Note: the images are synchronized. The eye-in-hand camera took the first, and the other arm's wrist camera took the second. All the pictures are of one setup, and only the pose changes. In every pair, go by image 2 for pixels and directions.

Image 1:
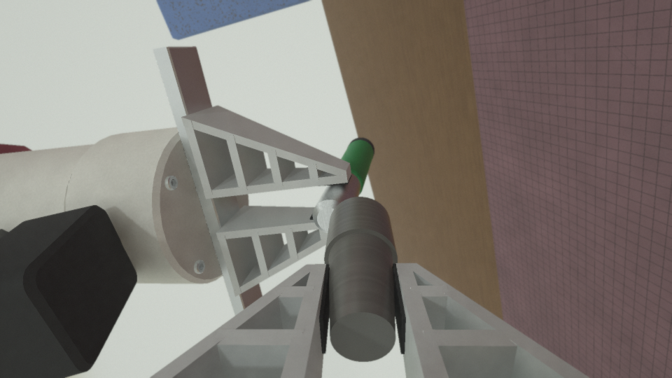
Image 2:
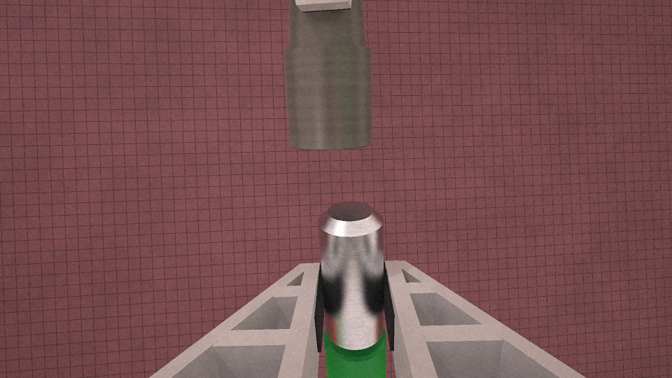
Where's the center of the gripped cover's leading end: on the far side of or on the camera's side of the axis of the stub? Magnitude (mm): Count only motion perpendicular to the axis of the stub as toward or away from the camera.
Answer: 12 mm to the far side

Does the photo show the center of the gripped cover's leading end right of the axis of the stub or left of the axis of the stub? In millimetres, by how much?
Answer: 3 mm left

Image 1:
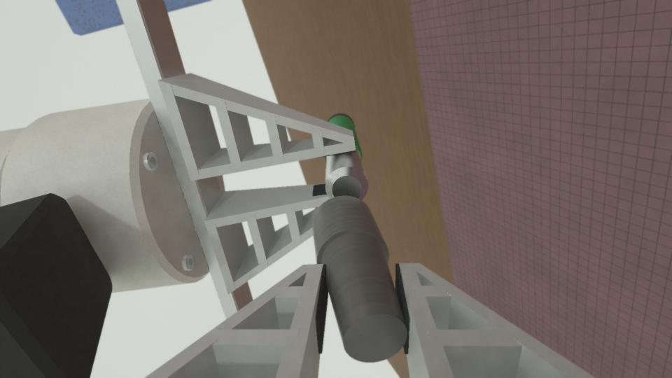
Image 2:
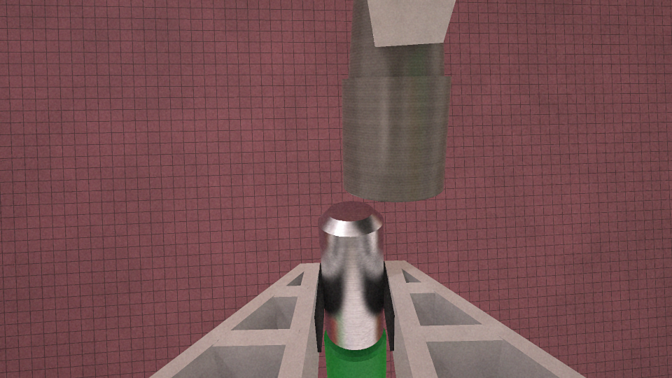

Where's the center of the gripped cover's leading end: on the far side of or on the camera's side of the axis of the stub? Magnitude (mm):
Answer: 2 mm to the camera's side

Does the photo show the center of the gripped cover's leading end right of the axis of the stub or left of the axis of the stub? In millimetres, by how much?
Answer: 8 mm right

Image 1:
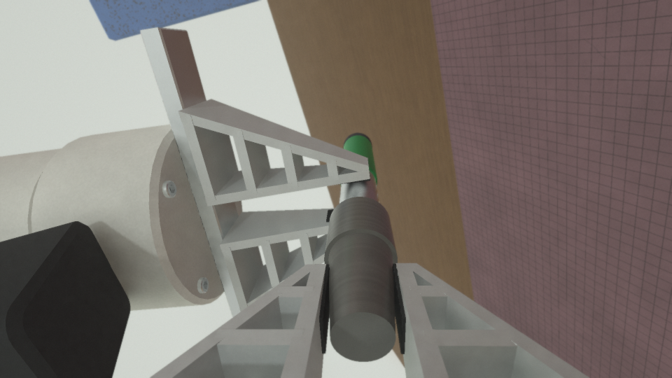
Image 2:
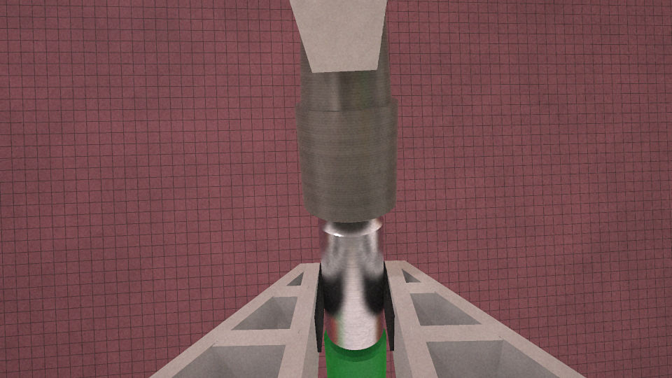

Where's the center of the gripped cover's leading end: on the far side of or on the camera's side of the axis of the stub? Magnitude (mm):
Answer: 0 mm

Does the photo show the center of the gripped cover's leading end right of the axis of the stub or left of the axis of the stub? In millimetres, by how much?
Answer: 0 mm
